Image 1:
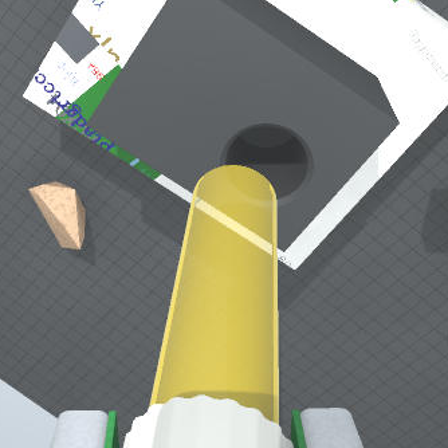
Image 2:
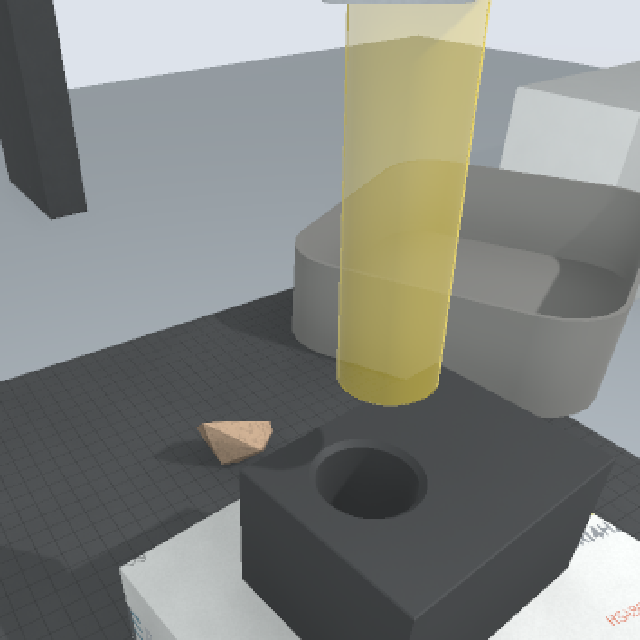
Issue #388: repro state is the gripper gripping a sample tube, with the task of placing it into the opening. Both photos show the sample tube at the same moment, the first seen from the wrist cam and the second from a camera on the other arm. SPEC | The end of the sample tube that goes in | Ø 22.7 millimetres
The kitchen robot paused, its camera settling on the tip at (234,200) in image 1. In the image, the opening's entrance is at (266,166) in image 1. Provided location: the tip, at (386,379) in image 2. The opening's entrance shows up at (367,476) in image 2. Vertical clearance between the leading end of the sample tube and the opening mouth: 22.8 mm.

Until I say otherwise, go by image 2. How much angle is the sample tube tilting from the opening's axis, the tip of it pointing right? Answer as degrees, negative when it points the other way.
2.9
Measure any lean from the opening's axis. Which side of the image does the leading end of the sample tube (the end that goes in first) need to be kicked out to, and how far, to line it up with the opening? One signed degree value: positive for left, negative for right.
2.9°
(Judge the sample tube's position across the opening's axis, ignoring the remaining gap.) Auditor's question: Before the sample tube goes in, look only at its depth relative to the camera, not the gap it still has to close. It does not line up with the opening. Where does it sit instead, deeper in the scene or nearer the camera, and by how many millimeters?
Deeper in the scene, 8.5 mm
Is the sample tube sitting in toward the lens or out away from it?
out
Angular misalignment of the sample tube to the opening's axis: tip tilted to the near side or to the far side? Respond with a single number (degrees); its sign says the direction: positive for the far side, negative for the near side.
-0.5
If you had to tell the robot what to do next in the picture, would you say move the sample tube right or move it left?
I'd say move it left.
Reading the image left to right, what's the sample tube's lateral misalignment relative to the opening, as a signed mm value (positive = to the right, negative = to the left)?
+1.3 mm
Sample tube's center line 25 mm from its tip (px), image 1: (229,255)
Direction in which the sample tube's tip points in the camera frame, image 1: [0.13, -0.43, 0.89]
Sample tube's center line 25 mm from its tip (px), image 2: (395,278)
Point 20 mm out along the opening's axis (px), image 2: (376,410)
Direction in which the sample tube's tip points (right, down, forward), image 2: [0.07, 0.80, 0.60]
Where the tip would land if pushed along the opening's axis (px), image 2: (376,454)
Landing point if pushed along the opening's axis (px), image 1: (237,163)
